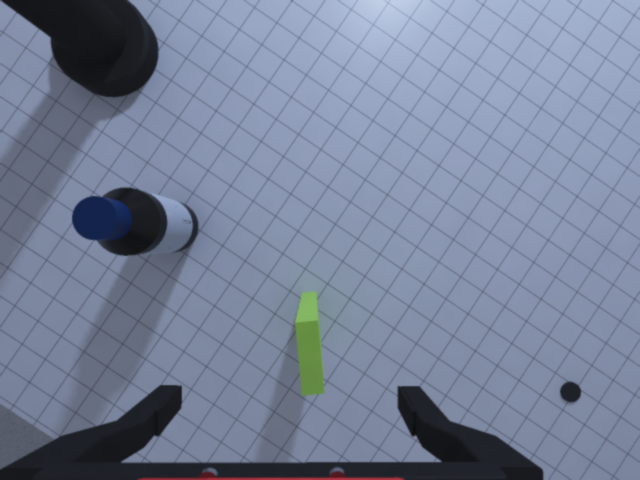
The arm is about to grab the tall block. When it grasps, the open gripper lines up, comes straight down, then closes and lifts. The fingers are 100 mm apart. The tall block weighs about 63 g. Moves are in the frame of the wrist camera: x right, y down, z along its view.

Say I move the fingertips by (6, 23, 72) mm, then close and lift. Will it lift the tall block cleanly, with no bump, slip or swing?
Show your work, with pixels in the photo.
Open fingertips: (238, 374) and (379, 375)
Their height above the table: 83 mm
Way in: clear.
The fingers overlap it by 26 mm from their tips.
Width at the pads: 14 mm
Once gripped, the pads press on it head-on.
Weight: about 63 g
Center of mass: (310, 331), 21 mm horizontally from the middle of where it's gripped
The pads can hold that.
Answer: Yes.

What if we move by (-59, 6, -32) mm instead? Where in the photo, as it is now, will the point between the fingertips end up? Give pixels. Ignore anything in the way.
(118, 460)

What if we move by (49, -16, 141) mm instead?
(357, 300)

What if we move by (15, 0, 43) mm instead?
(322, 359)

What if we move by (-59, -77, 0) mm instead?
(164, 231)

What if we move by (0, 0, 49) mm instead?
(298, 355)

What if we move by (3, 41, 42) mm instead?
(302, 428)

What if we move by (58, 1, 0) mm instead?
(414, 399)

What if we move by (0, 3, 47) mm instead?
(298, 361)
